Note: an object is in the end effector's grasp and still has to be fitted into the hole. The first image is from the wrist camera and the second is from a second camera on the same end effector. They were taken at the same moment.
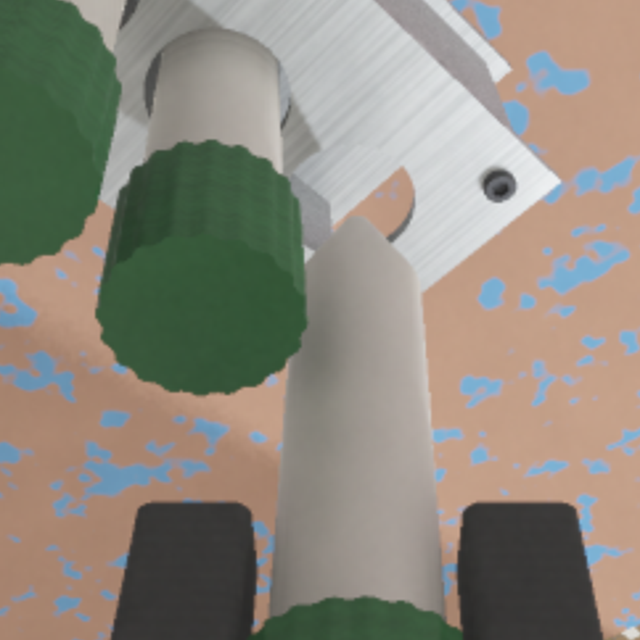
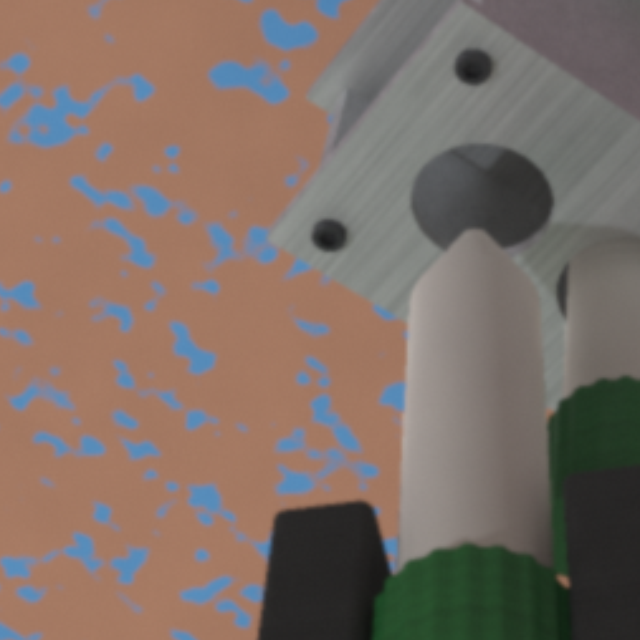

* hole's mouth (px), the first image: [349, 203]
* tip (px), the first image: [357, 227]
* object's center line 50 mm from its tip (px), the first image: [357, 582]
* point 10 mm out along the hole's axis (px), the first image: [355, 250]
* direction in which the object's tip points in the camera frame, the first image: [0.00, -0.65, 0.76]
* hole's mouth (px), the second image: [482, 203]
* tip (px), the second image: [475, 241]
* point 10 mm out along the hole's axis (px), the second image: [476, 255]
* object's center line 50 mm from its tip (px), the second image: [475, 557]
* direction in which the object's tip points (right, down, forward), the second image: [0.00, -0.54, 0.84]
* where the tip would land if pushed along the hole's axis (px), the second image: [479, 209]
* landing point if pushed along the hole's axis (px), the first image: [353, 198]
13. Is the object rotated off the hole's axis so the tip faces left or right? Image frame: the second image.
left
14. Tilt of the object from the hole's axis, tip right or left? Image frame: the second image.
left
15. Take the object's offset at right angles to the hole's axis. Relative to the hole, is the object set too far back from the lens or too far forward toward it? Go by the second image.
Too far back from the lens, 1 mm.
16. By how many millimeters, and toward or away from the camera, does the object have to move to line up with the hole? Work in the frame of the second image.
1 mm toward the camera.
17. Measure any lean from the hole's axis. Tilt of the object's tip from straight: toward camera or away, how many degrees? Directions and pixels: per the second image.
Away, 2°
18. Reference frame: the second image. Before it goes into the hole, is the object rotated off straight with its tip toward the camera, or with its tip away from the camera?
It's rotated with its tip away from the camera.
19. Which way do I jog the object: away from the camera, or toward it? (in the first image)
away
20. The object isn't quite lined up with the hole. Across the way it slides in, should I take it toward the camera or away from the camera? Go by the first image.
away
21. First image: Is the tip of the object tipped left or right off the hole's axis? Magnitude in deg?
right, 4°
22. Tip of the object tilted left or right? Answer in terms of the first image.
Right
